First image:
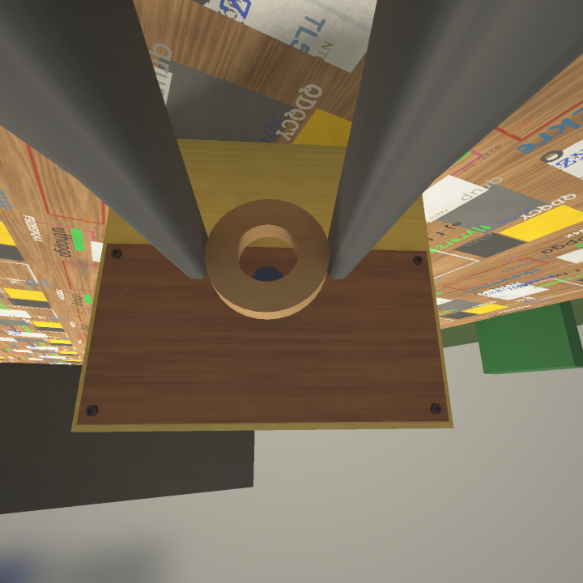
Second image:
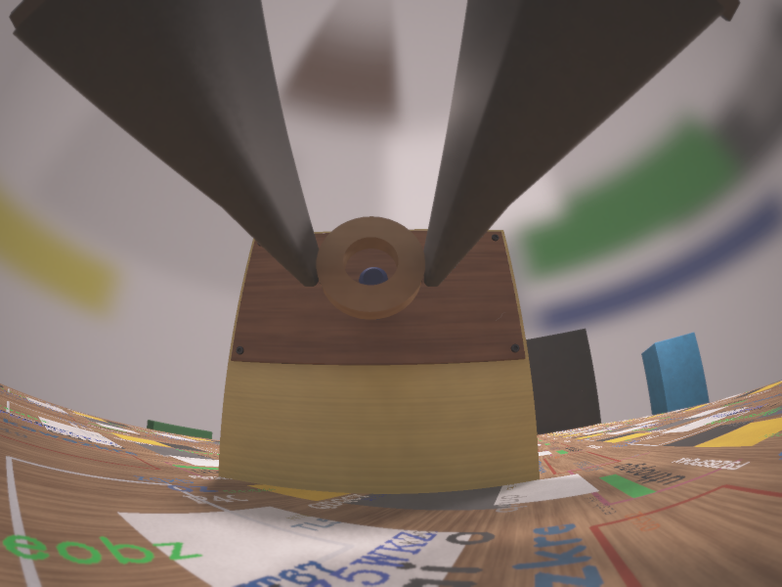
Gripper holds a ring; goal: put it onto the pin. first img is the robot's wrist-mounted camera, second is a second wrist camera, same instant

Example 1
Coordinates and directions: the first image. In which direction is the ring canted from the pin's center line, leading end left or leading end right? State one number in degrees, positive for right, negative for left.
4

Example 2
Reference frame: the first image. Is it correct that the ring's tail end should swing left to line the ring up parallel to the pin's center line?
no

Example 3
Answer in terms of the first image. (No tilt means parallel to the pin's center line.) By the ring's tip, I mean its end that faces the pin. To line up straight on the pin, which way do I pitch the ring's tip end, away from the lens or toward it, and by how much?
Away from the lens, 3°

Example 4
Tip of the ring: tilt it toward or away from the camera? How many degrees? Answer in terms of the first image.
Away, 3°

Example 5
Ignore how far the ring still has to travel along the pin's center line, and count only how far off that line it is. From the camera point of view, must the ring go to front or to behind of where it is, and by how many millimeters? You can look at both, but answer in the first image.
To front, 3 mm
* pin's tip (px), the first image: (267, 280)
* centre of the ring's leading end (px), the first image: (268, 262)
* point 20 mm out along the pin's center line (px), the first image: (268, 259)
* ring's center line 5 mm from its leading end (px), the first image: (267, 256)
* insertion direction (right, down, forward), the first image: [-0.07, 0.31, 0.95]
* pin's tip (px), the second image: (373, 277)
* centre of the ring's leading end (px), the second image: (371, 270)
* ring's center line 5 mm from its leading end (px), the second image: (370, 264)
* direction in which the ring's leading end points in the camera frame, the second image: [-0.05, 0.40, 0.91]
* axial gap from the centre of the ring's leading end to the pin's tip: 10 mm
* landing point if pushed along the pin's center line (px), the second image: (372, 283)
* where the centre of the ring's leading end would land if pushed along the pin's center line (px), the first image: (268, 273)

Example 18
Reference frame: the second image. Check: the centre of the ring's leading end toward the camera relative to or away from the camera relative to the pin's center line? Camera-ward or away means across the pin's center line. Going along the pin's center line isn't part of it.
toward

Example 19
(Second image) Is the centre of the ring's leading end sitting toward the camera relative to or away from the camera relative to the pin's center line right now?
toward
